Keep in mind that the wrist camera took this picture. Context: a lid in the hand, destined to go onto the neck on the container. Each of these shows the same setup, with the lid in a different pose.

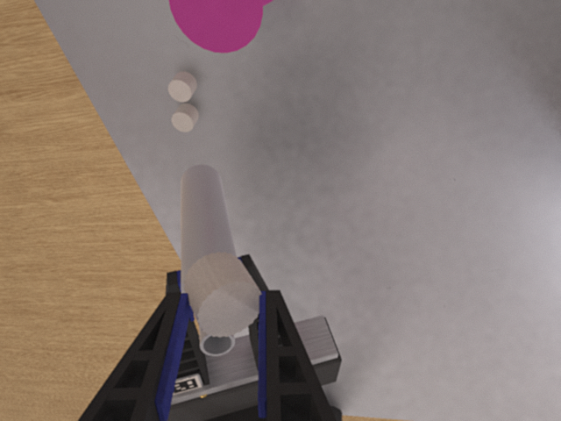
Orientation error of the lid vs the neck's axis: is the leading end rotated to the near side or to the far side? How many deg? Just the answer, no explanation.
far side, 1.0°

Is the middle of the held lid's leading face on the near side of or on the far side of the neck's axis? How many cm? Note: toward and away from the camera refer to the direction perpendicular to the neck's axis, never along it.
near side, 2.7 cm

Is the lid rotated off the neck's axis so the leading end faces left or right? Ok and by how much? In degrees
left, 13.5°

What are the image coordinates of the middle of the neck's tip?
(217, 344)

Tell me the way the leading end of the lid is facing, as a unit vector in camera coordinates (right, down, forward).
[-0.43, -0.44, 0.79]

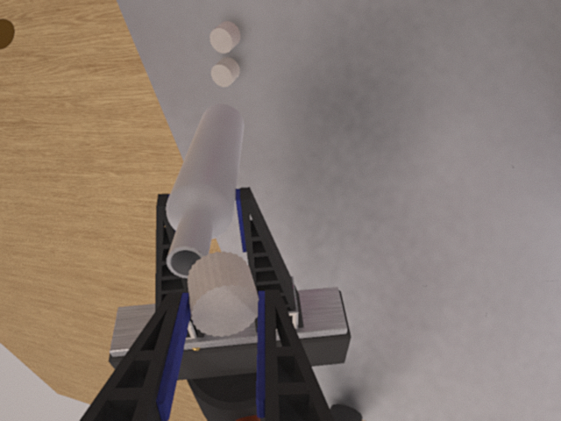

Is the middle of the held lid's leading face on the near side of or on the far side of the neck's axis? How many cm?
far side, 0.1 cm

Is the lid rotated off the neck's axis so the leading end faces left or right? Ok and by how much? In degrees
left, 12.4°

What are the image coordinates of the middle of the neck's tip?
(186, 263)

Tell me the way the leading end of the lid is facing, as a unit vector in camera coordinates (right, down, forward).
[-0.25, -0.50, 0.83]

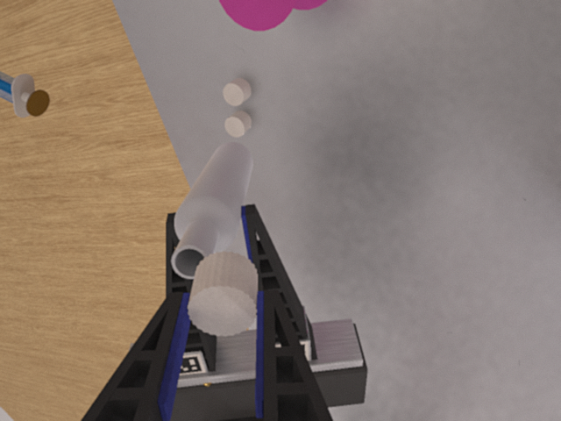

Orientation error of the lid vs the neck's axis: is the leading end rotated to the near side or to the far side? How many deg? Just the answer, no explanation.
near side, 8.9°

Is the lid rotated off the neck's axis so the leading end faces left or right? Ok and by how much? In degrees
left, 5.0°

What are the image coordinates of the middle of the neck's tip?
(190, 262)

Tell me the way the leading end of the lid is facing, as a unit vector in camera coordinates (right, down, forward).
[-0.04, -0.52, 0.86]
